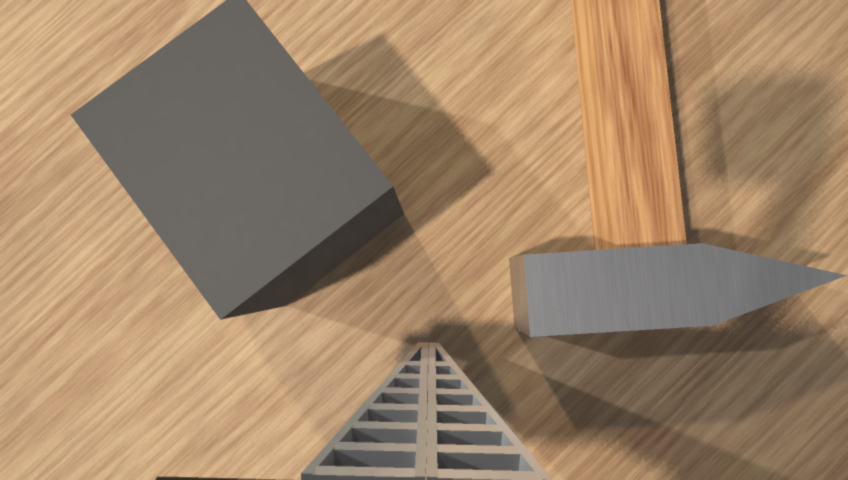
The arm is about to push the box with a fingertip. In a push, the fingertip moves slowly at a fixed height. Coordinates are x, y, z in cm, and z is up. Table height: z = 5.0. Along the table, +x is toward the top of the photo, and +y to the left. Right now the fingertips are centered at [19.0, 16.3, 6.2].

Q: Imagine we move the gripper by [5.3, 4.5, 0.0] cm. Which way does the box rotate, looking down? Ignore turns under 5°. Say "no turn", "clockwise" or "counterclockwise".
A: no turn
